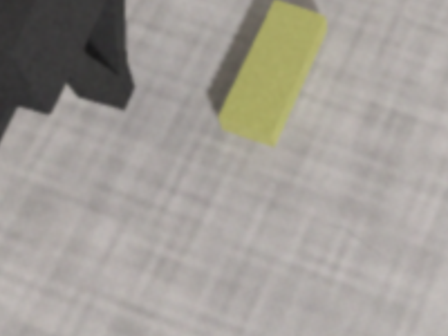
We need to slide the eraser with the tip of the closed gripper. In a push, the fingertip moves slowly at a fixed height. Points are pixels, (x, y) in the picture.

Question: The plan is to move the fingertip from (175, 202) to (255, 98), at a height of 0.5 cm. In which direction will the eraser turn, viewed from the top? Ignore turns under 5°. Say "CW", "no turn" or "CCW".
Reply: no turn
